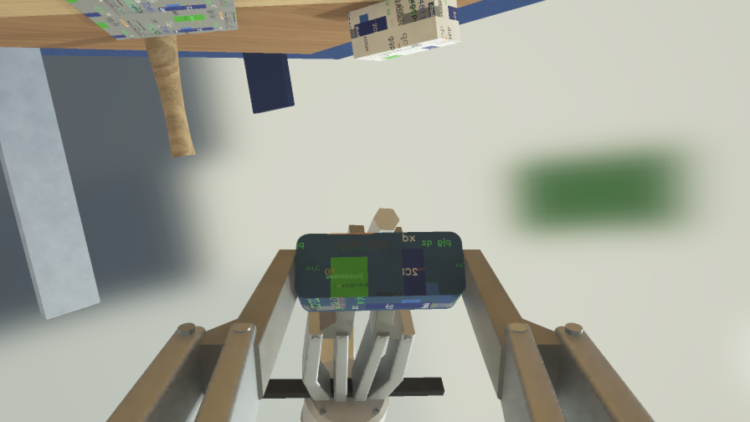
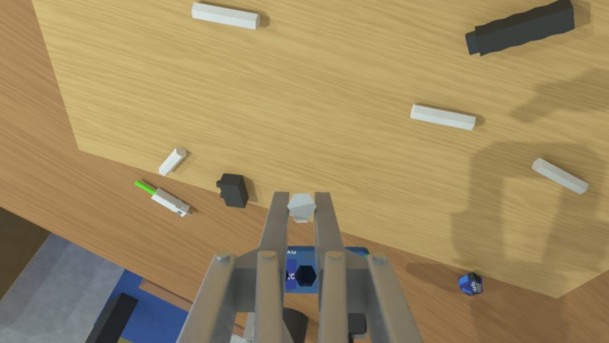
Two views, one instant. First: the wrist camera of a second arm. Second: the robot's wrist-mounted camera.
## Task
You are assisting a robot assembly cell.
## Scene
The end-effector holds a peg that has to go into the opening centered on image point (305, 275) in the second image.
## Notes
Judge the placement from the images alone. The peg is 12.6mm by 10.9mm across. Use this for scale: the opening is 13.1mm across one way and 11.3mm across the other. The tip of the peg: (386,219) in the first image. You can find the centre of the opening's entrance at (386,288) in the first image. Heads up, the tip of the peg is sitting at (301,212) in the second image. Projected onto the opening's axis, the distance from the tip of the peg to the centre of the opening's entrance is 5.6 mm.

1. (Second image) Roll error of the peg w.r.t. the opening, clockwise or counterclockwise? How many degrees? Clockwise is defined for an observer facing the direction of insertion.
0 degrees
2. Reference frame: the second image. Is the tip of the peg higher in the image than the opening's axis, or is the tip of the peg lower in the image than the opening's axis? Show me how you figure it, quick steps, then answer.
Tip at (301,212), opening at (305,275)
Gap along the axis ≈ 5.6 mm
Pushed straight in, it lands at (303,212)
Its miss has a component of 62.8 px toward the top of the picture
Scale that way ≈ 1.83 px/mm
Offset = 62.8 / 1.83 = 34.3 mm
Final answer: Higher
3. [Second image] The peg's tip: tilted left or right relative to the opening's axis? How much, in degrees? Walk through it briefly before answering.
Tip at (301,212)
30 mm back along its center line: (301,209)
If it were straight, that would be at (292,208)
The difference has a component of 9.3 px right
At about 2.07 px/mm, that's 9.3 / 2.07 = 4.5 mm
Its tail end leans asin(4.5 / 30) = 9° that way, so its tip points left
Final answer: 9 degrees left
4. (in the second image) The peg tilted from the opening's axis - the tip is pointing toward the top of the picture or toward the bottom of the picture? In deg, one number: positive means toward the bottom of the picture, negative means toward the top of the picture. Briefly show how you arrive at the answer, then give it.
Tip at (301,212)
30 mm back along its center line: (301,209)
If it were straight, that would be at (292,208)
The difference has a component of 0.5 px toward the bottom of the picture
At about 2.1 px/mm, that's 0.5 / 2.1 = 0.2 mm
Its tail end leans asin(0.2 / 30) = 0° that way
Final answer: 0
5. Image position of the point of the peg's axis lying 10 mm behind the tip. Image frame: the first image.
(382,227)
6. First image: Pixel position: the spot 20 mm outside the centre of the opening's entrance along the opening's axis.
(384,301)
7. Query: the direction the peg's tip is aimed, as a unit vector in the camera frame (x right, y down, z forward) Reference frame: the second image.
[-0.02, 0.14, 0.99]
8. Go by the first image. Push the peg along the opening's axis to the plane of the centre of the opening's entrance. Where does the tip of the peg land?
(387,214)
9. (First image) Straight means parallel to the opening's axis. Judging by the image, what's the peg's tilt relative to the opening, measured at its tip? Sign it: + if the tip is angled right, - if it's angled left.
8°
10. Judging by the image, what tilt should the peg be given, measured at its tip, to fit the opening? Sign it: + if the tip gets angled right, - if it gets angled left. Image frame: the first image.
-8°
